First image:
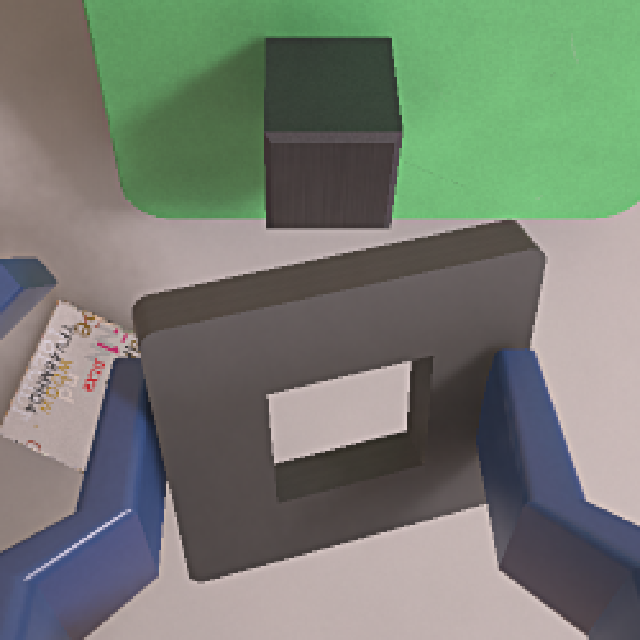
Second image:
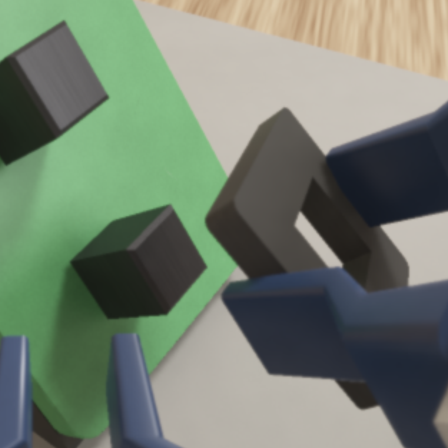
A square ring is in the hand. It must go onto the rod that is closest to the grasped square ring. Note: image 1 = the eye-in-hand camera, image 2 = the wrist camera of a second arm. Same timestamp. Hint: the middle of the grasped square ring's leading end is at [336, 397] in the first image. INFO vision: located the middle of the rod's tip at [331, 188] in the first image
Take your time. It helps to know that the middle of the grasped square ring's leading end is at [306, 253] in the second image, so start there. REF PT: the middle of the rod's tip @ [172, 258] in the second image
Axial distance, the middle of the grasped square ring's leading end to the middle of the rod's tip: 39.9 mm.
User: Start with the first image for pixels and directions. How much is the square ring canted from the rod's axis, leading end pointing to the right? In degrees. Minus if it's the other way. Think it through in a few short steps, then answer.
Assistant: Leading end at [336, 397]
10 mm back along its center line: [358, 445]
If it were straight, that would be at [338, 456]
The difference has a component of 19.5 px to the right
At about 7.0 px/mm, that's 19.5 / 7.0 = 2.8 mm
Its back end leans asin(2.8 / 10) = 16° that way, so its leading end points to the left
Answer: -16

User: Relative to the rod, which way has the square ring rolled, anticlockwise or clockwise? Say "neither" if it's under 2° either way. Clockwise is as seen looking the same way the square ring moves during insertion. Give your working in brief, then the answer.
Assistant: Across its leading end, its midline runs from [159, 439] to [500, 357]
Matched to the rod, that would run from [158, 437] to [499, 360]
So it's rolled about 1° anticlockwise
Answer: neither

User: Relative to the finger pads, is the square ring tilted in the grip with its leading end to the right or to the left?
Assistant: left

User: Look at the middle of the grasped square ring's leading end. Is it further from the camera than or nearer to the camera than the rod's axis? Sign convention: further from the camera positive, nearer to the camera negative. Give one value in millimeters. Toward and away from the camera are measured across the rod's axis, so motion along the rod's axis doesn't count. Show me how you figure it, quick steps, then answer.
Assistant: The first image: leading end at [336, 397], rod at [331, 188]
The second image: leading end at [306, 253], rod at [172, 258]
Let g be the gap along the axis, d the offset away from the first image's camera, and s the offset to the right in the first image
s ≈ -0.8 mm
In the first image it looks 31.2 mm out along the axis: 0.69 g + 0.72 d = 31.2
In the second image it looks 4.5 mm across the axis (down is positive): 0.84 d - 0.54 s = 4.5
Solving: g = 40.2 mm, d = 4.8 mm
Answer: 4.8

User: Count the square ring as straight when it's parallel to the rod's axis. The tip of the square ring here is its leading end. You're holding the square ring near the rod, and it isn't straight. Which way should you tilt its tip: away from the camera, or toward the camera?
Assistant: toward

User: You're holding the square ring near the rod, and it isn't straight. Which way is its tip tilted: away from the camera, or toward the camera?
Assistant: away
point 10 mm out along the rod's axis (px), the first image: [333, 230]
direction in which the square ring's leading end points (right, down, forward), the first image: [-0.28, -0.62, 0.74]
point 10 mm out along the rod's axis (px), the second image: [199, 253]
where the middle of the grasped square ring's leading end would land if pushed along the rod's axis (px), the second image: [180, 272]
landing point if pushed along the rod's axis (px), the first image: [327, 208]

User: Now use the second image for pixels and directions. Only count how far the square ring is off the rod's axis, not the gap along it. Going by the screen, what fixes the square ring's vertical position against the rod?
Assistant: Bring it higher

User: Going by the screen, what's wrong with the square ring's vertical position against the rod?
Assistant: It's low
